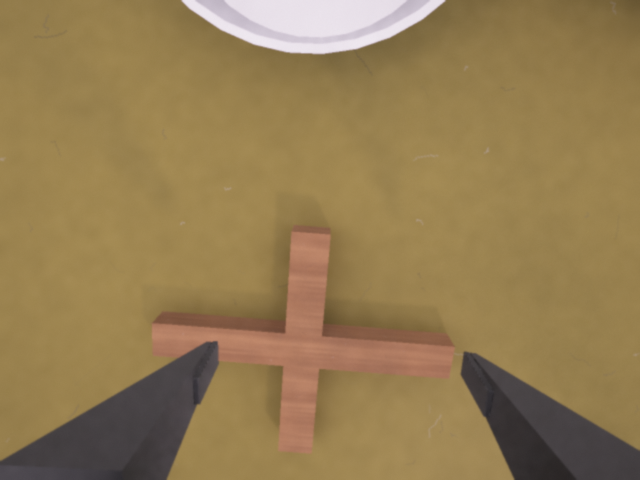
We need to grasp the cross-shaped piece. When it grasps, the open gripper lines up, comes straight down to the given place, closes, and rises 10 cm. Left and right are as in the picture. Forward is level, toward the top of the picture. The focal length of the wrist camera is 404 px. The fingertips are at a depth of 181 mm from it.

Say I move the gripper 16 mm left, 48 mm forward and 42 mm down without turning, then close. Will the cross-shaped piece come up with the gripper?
Yes.
